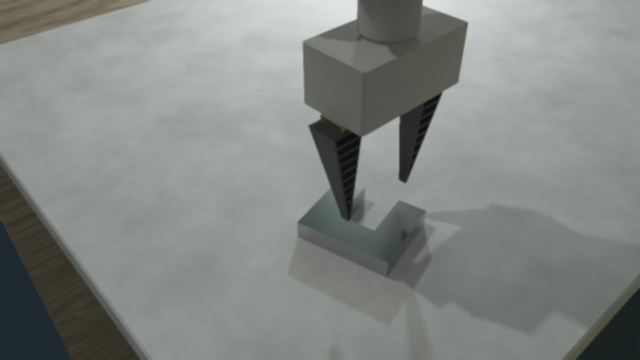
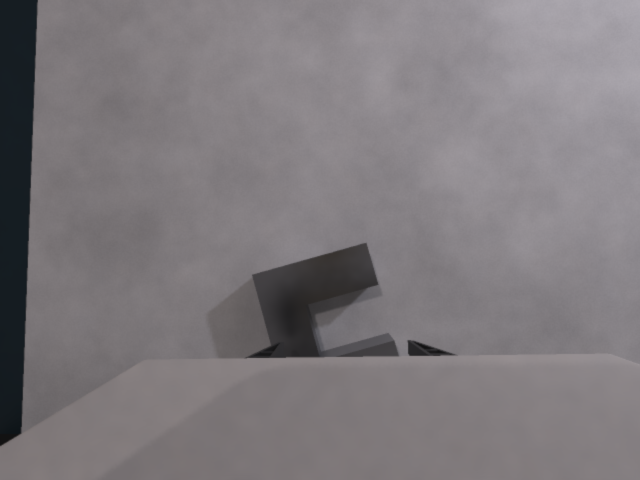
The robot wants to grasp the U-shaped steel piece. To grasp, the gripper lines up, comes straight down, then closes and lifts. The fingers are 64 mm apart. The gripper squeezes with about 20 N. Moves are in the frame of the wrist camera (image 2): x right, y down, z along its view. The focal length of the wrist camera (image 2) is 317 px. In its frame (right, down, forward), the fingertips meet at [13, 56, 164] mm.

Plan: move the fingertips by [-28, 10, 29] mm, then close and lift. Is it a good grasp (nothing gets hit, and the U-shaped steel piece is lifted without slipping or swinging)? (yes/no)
no

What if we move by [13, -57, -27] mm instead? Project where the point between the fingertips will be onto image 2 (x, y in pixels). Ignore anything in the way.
[382, 237]

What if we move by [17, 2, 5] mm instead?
[377, 347]

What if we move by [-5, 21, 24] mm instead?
[333, 368]

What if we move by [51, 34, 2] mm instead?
[442, 411]

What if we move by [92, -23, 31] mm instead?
[491, 293]

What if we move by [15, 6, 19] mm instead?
[368, 347]
